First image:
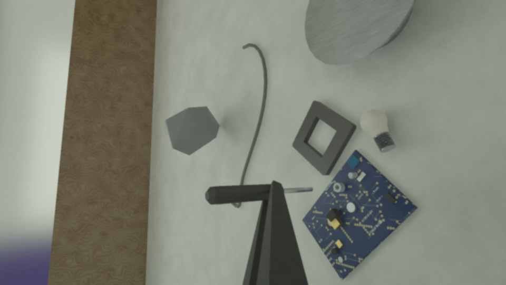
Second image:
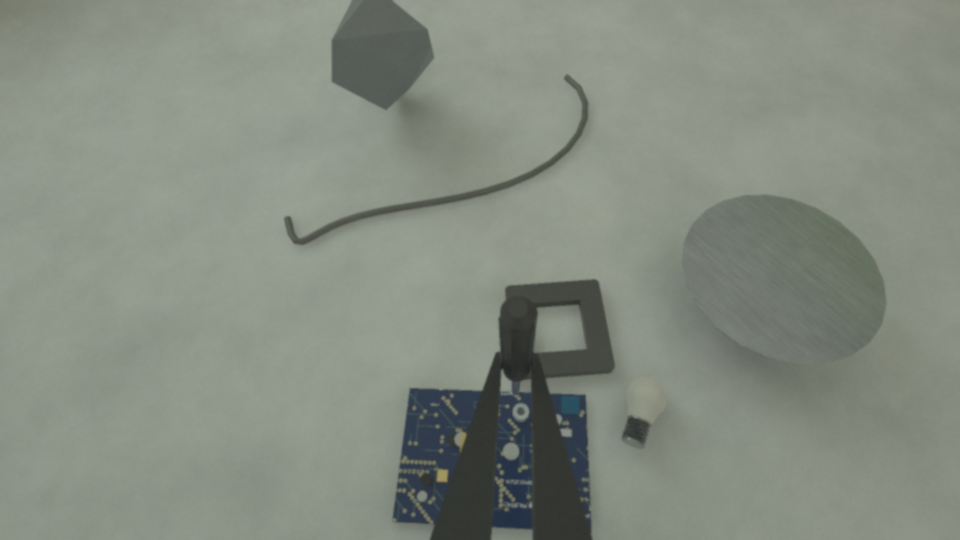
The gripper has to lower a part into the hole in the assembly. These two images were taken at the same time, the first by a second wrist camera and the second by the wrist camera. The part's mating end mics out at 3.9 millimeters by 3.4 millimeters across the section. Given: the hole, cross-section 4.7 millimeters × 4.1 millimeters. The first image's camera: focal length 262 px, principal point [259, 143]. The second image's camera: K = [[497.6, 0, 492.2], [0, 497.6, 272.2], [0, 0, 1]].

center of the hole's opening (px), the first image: [337, 187]
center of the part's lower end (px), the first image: [311, 189]
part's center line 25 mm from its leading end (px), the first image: [289, 190]
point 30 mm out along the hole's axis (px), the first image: [313, 188]
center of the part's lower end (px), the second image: [515, 391]
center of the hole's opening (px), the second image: [520, 411]
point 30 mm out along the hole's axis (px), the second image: [522, 395]
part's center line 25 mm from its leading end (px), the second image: [516, 376]
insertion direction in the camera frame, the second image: [0.03, 0.49, 0.87]
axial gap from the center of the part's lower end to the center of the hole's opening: 28.8 mm
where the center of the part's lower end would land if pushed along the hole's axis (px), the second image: [515, 407]
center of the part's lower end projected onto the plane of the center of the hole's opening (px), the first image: [334, 188]
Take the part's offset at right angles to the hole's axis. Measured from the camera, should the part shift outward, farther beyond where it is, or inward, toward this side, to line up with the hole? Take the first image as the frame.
Inward
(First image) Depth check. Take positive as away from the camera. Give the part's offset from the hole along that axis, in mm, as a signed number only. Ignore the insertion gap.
+3.4
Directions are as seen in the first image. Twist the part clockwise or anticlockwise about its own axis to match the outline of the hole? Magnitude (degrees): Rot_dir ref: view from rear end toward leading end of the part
Unclear from this view: probably between 17 degrees clockwise and 13 degrees anticlockwise. A closer look or another angle would help.
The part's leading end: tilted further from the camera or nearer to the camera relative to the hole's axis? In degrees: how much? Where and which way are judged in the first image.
1 degree further
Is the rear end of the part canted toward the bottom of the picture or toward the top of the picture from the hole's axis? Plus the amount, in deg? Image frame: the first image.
1 degree down
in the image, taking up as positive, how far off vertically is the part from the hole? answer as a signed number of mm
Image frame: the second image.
+1.9 mm
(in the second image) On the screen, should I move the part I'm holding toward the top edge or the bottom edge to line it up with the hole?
bottom
